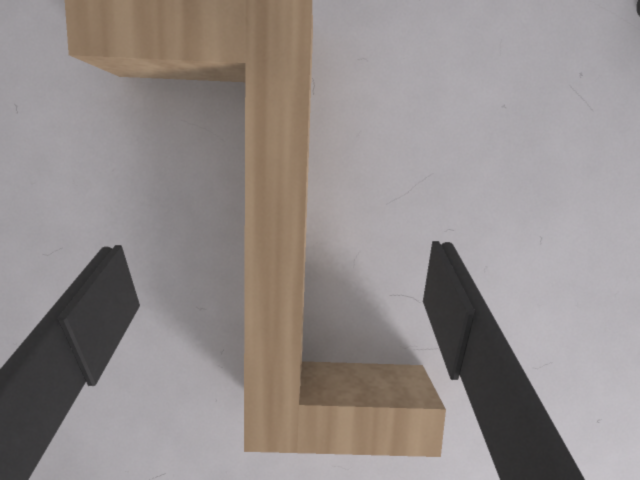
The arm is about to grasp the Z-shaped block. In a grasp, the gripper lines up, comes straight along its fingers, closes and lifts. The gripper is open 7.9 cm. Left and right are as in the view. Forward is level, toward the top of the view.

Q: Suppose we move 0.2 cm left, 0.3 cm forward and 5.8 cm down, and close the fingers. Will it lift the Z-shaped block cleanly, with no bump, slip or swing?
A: Yes

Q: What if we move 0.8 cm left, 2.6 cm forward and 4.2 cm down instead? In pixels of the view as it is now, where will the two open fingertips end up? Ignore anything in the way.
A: (156, 173) and (377, 170)

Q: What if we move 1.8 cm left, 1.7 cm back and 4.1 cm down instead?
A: (137, 288) and (348, 285)

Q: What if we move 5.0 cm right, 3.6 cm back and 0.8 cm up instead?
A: (320, 414) and (614, 409)
